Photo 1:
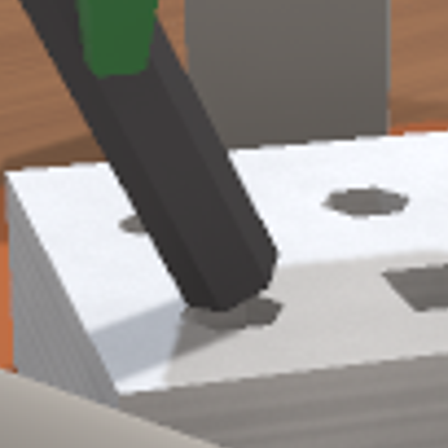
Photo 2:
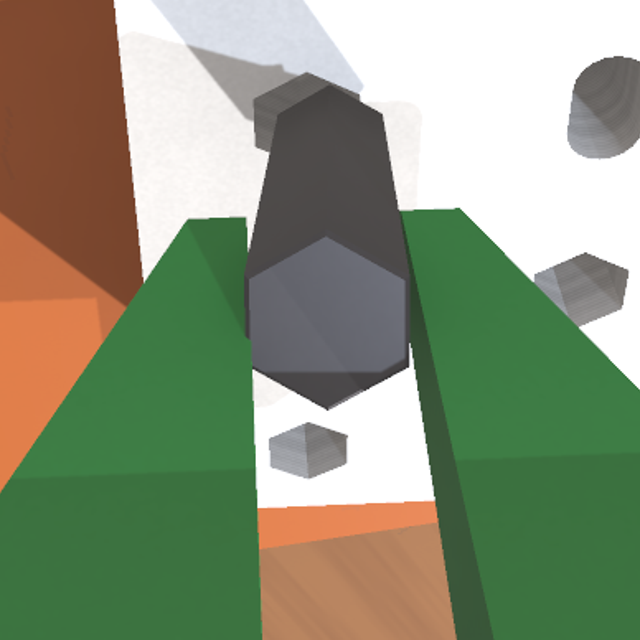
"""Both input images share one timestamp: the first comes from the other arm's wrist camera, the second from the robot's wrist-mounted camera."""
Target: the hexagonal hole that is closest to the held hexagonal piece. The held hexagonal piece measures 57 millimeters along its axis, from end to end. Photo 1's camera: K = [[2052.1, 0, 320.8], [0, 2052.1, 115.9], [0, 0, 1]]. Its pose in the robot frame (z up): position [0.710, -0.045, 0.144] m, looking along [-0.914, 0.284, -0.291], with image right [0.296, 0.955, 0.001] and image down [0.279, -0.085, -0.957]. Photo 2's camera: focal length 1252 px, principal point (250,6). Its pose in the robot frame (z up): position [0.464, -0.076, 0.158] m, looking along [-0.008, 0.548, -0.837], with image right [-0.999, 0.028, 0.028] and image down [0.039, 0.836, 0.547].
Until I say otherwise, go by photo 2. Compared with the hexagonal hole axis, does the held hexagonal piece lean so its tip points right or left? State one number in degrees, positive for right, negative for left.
2

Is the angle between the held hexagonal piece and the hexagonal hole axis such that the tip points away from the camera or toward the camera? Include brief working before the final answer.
If it were straight, the held hexagonal piece would be seen about 40° from end-on
It's seen about 14° from end-on
Its back end leans 40 - 14 = 26° toward the camera, so its tip points away from the camera
Answer: away

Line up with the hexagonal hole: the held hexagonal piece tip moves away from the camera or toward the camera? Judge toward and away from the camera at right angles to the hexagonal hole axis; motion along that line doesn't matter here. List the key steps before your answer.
Photo 2: tip at (330,142), hexagonal hole at (307,121)
Photo 1: tip at (234,281), hexagonal hole at (232,310)
Let g be the gap along the axis, d the offset away from photo 2's camera, and s the offset to the right in photo 2
s ≈ 2.6 mm
In photo 2 it looks 2.9 mm out along the axis: 0.62 g + 0.78 d - 0.01 s = 2.9
In photo 1 it looks 4.0 mm out along the axis: 0.93 g + 0.13 d + 0.36 s = 4.0
Solving: g = 3.1 mm, d = 1.3 mm
Answer: toward

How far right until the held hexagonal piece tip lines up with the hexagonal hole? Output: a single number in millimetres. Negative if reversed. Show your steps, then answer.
Tip at (330,142), hexagonal hole at (307,121)
Gap along the axis ≈ 3.1 mm
Pushed straight in, it lands at (328,126)
Its miss has a component of 20.6 px right
Scale that way ≈ 8.08 px/mm
Offset = 20.6 / 8.08 = 2.5 mm
Answer: -2.5
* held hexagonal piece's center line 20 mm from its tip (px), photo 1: (173,167)
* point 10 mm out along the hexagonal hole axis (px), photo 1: (231,242)
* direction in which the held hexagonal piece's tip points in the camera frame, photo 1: [0.39, 0.80, 0.46]
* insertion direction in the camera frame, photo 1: [0.00, 0.96, 0.29]
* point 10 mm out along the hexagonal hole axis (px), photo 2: (312,174)
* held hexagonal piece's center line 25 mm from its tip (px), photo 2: (329,201)
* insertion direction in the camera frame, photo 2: [-0.03, -0.55, 0.84]
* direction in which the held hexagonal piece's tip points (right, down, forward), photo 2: [0.07, -0.13, 0.99]
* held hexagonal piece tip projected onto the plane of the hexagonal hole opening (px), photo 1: (234,302)

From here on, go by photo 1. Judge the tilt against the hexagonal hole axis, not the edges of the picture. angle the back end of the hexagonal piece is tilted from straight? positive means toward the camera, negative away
+12°

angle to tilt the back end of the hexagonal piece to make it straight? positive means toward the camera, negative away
-12°
